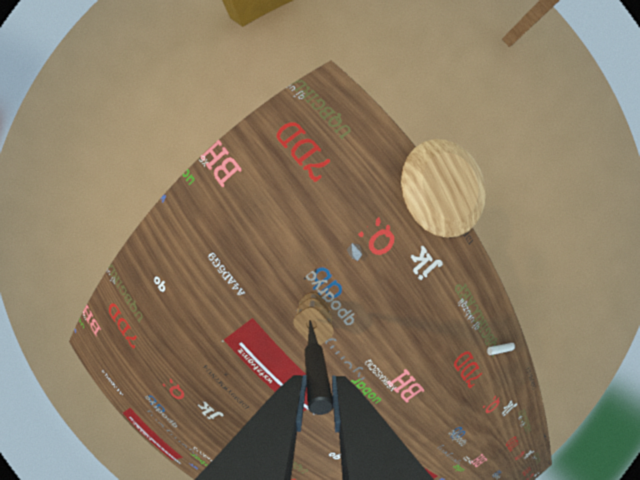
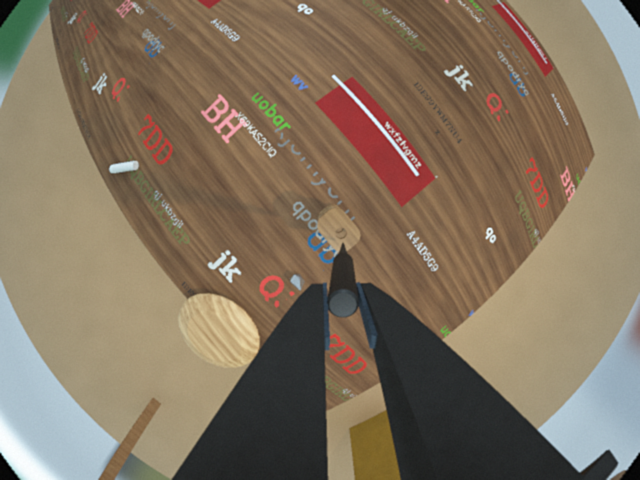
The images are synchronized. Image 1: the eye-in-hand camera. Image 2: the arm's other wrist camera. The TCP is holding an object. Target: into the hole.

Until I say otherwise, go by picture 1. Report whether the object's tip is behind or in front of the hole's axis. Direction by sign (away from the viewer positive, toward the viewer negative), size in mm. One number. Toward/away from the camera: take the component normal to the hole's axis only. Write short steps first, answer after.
Tip at (310, 320), hole at (311, 324)
Gap along the axis ≈ 7.3 mm
Pushed straight in, it lands at (310, 317)
Its miss has a component of 7.1 px toward the viewer
Scale that way ≈ 1.04 px/mm
Offset = 7.1 / 1.04 = 6.8 mm
Final answer: -6.8
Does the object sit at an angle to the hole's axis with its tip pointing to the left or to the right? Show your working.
Tip at (310, 320)
50 mm back along its center line: (313, 349)
If it were straight, that would be at (306, 349)
The difference has a component of 7.3 px to the right
At about 1.56 px/mm, that's 7.3 / 1.56 = 4.7 mm
Its rear end leans asin(4.7 / 50) = 5° that way, so its tip points to the left
Final answer: left
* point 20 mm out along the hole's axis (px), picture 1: (310, 334)
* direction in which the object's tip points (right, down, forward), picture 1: [-0.08, -0.06, 1.00]
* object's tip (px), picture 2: (343, 243)
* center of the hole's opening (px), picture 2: (341, 233)
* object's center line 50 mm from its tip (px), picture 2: (343, 261)
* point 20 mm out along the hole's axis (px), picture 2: (343, 238)
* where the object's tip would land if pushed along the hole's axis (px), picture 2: (342, 241)
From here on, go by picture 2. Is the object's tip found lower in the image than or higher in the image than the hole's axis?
lower
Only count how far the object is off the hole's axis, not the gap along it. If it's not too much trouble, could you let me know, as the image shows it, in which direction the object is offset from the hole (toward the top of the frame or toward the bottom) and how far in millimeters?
Toward the bottom of the frame, 6.9 mm
